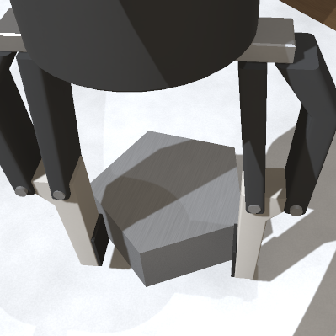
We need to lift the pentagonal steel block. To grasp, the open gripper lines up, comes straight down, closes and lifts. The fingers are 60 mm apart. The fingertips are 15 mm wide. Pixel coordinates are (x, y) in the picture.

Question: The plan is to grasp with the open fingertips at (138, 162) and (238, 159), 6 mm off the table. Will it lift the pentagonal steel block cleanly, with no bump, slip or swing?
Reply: No
